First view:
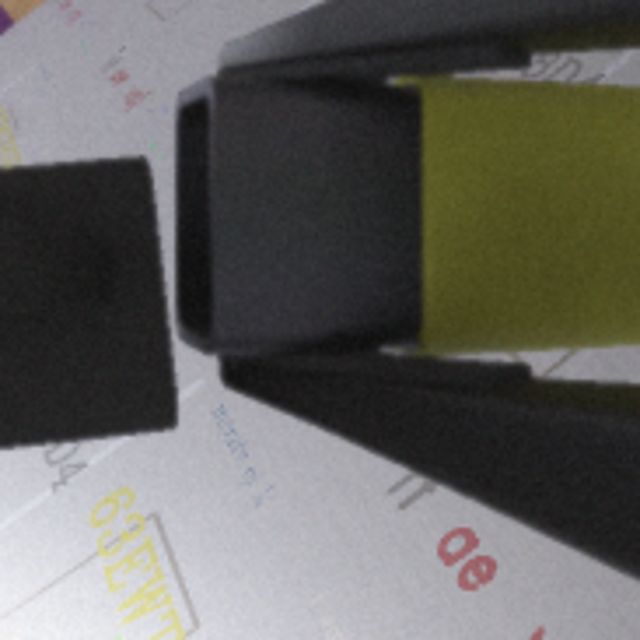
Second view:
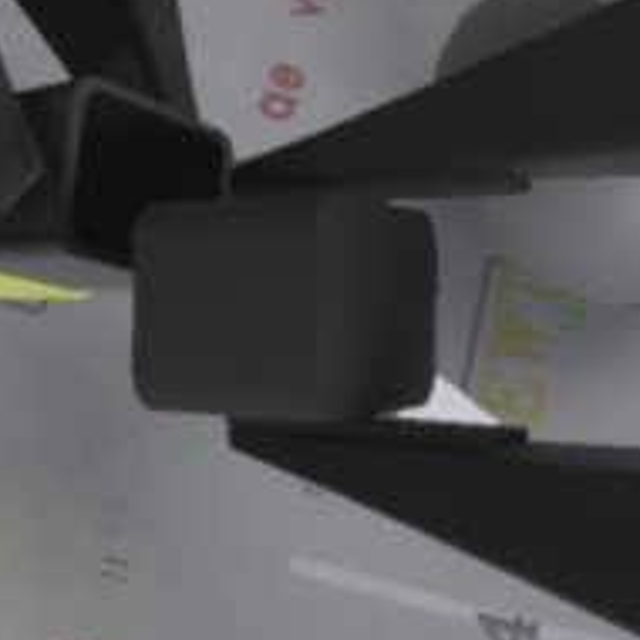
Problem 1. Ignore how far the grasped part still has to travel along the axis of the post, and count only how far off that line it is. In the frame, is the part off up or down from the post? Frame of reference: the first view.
down
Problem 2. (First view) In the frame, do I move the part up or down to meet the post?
up
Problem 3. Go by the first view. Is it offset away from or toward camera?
Away
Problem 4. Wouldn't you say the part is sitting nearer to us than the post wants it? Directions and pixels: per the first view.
No
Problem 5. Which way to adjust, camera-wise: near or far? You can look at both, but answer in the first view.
Near.
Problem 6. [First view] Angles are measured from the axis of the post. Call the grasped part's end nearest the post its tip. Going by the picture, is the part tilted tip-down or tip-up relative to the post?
tip-up
